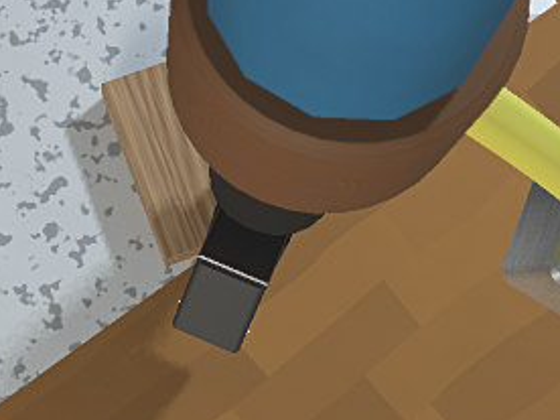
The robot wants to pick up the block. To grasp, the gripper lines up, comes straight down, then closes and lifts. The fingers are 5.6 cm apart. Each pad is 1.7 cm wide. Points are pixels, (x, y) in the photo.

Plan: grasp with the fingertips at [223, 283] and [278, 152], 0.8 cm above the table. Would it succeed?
No.
